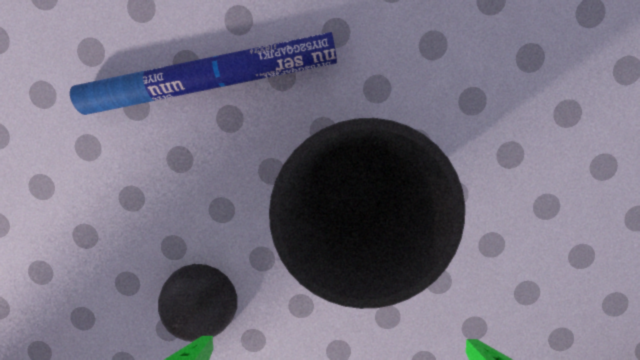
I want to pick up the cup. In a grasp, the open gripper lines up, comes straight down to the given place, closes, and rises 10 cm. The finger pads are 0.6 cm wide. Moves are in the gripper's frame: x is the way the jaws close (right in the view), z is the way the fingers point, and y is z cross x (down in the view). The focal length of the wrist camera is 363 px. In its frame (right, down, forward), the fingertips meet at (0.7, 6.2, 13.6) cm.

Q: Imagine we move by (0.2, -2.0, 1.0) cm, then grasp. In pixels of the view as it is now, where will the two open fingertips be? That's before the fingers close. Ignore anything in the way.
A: (223, 281) and (464, 283)

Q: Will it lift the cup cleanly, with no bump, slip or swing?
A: No

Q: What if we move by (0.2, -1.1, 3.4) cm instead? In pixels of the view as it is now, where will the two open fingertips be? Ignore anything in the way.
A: (239, 277) and (443, 278)
